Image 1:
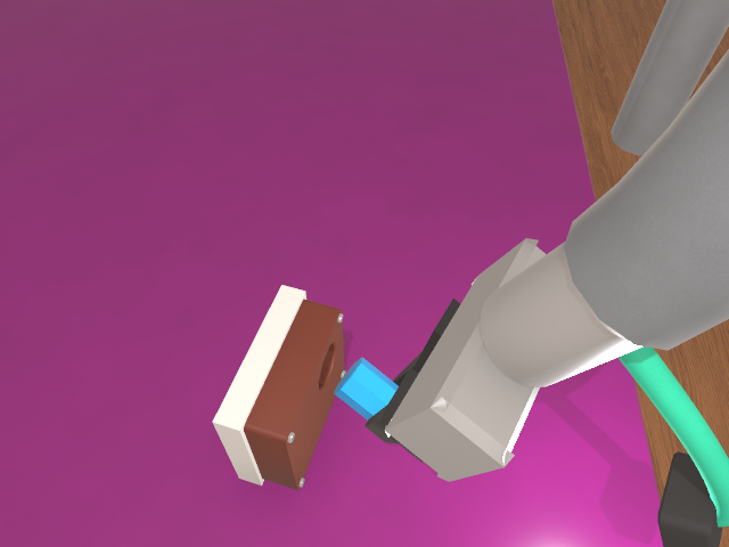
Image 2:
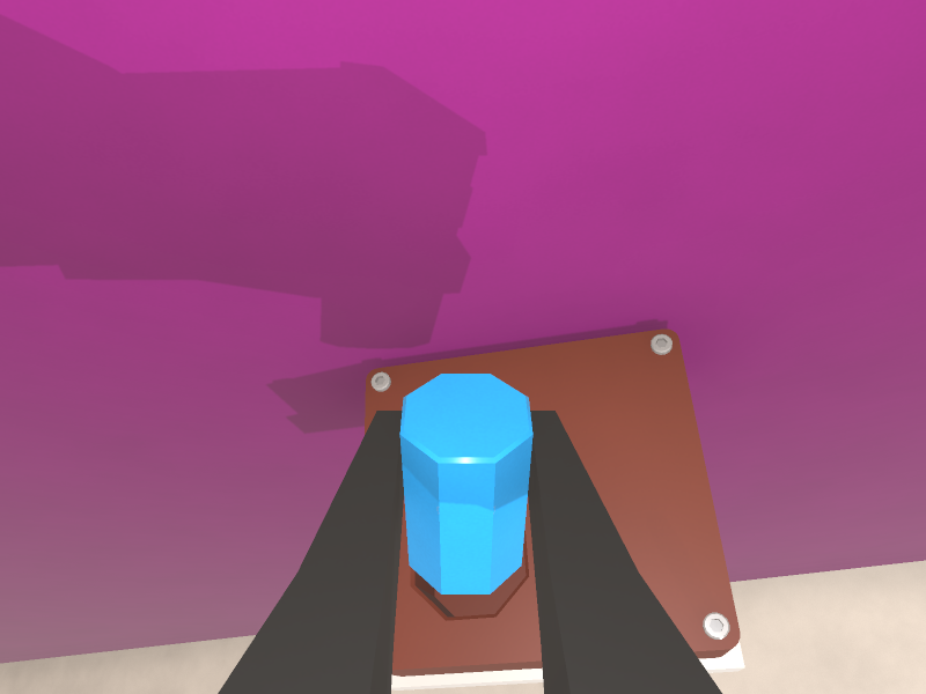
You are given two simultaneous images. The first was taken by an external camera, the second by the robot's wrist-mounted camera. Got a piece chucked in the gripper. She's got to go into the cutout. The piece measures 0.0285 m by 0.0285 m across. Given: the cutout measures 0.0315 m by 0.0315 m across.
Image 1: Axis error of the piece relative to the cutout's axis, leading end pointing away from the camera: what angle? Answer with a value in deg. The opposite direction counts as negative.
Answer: -17.0

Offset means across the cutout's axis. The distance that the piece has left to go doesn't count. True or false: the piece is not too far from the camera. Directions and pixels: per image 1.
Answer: True

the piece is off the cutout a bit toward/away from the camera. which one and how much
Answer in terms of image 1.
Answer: toward, 2.2 mm

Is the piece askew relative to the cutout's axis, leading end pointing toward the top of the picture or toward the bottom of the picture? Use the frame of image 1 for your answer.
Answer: up

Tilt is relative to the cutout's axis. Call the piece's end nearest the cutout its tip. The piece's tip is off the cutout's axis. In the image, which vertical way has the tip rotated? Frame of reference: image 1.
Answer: Up

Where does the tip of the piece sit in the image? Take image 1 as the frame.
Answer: [347, 374]

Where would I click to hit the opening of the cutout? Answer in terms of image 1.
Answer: [327, 366]

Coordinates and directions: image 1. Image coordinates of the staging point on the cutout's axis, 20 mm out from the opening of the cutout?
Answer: [355, 374]

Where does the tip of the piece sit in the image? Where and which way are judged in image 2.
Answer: [465, 548]

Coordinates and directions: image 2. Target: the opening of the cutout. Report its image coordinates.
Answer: [467, 555]

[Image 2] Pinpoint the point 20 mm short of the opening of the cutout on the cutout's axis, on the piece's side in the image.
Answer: [451, 540]

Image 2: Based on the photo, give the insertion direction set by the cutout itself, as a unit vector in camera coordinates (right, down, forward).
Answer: [0.22, 0.45, 0.87]

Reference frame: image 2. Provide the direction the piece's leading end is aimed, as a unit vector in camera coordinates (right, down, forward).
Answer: [0.00, 0.79, 0.61]

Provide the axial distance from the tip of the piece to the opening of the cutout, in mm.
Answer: 15.4 mm

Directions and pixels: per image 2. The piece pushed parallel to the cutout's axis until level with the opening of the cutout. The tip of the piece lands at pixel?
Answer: [476, 559]

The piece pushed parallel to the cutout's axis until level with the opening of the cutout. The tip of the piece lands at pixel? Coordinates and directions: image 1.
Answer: [326, 368]

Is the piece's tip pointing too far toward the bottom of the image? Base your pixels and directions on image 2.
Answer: Yes

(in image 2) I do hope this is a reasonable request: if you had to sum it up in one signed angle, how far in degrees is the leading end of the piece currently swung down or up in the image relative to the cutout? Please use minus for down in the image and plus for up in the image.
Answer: -24.8°
